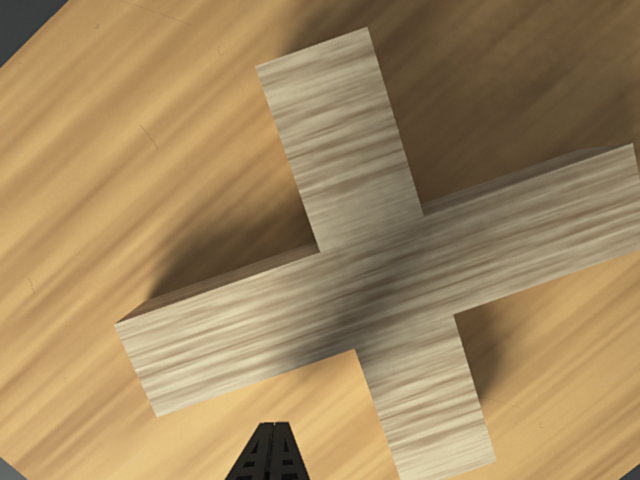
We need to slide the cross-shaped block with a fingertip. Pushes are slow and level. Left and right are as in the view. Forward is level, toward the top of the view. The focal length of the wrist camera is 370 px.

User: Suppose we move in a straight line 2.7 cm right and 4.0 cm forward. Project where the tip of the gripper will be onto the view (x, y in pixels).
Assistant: (364, 309)

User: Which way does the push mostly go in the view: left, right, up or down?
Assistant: up

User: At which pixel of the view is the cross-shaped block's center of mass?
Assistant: (380, 275)

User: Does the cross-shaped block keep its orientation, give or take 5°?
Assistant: Yes

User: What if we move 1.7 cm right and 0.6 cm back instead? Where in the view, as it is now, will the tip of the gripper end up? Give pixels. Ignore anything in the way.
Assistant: (329, 452)

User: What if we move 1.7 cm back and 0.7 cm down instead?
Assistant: (277, 467)
